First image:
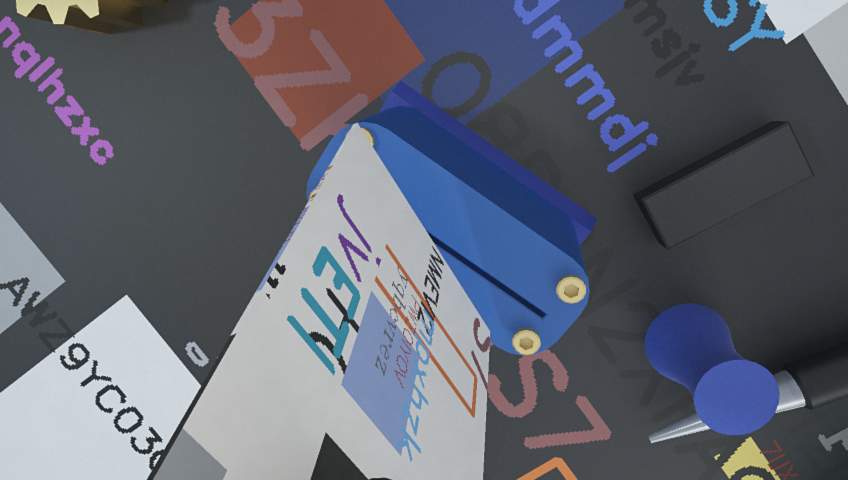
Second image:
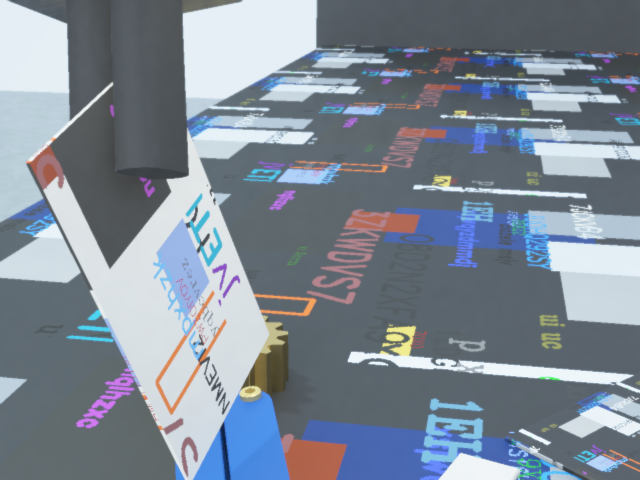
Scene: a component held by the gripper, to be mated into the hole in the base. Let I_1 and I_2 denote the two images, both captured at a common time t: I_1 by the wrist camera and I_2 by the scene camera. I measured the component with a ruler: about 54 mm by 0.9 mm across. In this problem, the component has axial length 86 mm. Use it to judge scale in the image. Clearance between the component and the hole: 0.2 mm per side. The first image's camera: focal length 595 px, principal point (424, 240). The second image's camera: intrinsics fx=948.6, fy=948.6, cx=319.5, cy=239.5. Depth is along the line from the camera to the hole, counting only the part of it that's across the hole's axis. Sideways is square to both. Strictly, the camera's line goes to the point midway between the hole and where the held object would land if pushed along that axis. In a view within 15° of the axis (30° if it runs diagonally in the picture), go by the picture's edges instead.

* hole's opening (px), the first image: (443, 246)
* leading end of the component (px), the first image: (428, 237)
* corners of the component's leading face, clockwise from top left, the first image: (357, 130), (361, 128), (487, 326), (483, 327)
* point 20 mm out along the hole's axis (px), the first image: (429, 280)
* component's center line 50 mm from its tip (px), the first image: (382, 446)
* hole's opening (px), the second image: (224, 452)
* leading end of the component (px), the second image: (232, 403)
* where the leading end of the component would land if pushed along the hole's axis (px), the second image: (238, 441)
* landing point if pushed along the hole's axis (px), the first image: (436, 222)
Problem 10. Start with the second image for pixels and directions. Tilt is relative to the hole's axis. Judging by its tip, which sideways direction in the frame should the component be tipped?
Left
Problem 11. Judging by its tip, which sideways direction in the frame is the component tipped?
Right
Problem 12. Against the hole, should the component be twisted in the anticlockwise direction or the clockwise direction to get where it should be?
anticlockwise
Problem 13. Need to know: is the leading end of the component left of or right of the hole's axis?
right
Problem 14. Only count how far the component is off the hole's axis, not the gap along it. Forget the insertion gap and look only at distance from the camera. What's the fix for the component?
Move it toward the camera.
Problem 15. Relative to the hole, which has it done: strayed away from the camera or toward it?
away
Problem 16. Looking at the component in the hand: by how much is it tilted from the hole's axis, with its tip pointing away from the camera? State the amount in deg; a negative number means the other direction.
10
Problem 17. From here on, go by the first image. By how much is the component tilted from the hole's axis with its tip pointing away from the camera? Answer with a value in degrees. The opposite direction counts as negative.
-13
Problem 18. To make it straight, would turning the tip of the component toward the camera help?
No
